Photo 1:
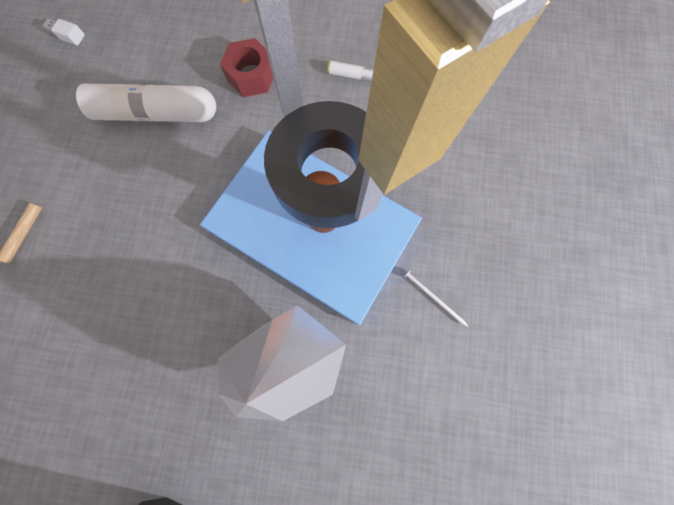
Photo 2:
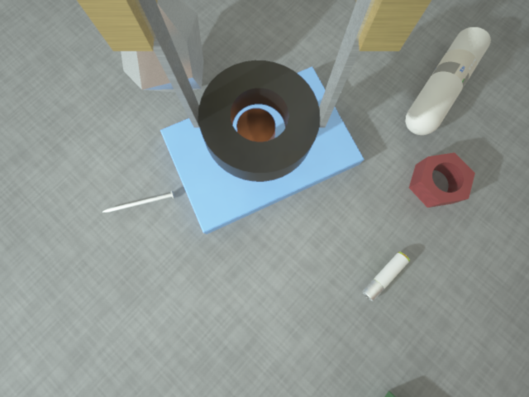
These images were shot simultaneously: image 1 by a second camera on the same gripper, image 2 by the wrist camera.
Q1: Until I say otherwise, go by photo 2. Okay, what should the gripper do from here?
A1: Tilt the grasped collar's tail end 2.3° left, pivoting on its bottom. Shift the grasped collar 7.6 mm away from the camera. Then push it straight on.
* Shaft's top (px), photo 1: (320, 190)
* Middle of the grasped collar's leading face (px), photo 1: (329, 172)
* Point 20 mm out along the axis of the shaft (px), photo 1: (319, 176)
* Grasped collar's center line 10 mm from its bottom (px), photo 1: (328, 164)
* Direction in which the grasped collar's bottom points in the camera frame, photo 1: [0.02, 0.24, 0.97]
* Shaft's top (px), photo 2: (256, 125)
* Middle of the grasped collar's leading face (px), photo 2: (258, 128)
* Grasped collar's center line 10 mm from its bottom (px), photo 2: (259, 121)
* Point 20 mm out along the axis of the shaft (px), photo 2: (255, 110)
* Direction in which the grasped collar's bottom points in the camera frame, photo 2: [-0.04, 0.20, 0.98]
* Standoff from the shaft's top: 11.9 mm
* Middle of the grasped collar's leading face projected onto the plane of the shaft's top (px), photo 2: (259, 136)
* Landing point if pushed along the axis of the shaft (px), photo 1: (329, 181)
